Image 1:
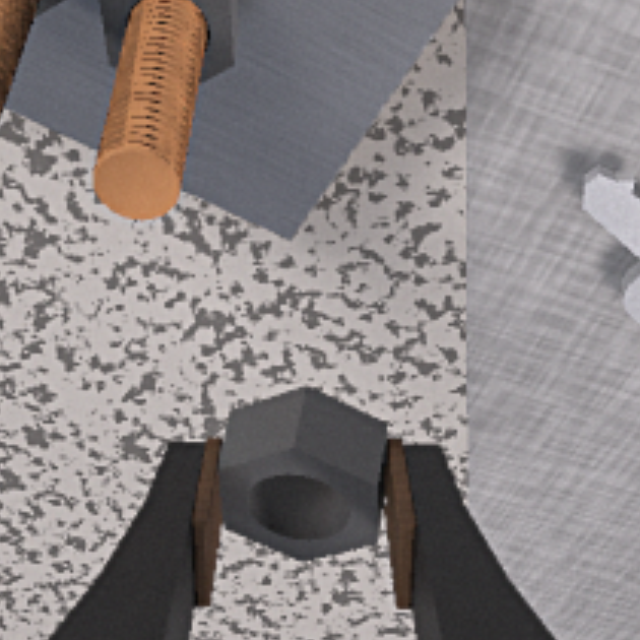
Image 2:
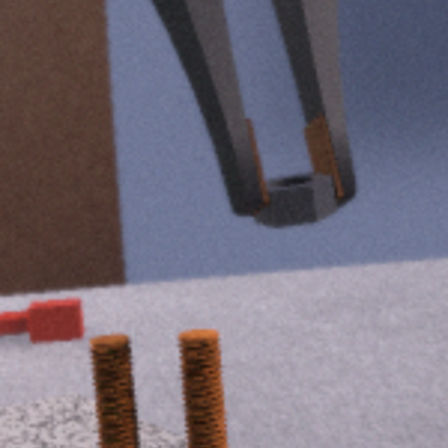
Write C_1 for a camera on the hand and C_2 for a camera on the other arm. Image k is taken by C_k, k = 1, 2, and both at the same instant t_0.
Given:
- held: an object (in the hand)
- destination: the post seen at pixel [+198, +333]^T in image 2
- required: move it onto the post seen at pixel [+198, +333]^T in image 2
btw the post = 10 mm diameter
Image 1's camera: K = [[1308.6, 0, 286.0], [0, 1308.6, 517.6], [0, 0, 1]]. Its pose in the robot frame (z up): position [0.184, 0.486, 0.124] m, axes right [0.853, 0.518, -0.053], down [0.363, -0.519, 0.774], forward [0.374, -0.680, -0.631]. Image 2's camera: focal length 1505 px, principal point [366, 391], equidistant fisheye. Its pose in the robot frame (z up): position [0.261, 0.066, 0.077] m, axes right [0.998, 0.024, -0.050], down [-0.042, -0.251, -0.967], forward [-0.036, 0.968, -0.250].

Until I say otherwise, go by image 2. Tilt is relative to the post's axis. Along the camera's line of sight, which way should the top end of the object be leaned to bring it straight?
Away from the camera

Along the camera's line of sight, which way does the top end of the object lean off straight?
Toward the camera

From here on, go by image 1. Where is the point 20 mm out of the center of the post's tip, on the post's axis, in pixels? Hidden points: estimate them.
[110, 309]

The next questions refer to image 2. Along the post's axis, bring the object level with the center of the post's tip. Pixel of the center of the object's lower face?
[302, 328]

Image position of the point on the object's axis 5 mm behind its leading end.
[293, 196]

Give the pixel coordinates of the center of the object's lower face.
[296, 218]

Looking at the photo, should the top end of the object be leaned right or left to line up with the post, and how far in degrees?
Right, 5°

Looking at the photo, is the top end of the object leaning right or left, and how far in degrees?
Left, 5°

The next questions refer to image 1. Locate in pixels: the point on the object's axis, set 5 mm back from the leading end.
[303, 481]

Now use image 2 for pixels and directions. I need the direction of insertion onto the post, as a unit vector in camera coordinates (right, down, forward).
[0.05, 0.97, 0.25]

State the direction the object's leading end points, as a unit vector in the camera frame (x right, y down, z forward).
[0.13, 0.94, 0.32]

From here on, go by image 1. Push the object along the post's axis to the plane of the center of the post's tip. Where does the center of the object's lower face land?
[320, 282]

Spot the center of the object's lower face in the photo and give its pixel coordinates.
[310, 444]

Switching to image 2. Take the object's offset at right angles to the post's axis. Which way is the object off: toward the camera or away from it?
Toward the camera, 3.1 mm.

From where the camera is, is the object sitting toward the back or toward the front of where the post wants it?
front

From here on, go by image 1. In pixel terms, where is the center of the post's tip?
[136, 186]

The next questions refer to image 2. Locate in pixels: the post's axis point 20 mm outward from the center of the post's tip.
[191, 247]

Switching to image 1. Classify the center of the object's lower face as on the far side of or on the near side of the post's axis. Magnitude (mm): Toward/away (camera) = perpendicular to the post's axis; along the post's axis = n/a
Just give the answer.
10.0 mm to the far side

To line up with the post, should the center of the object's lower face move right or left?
Left

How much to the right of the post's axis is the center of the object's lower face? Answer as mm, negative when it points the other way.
+21.8
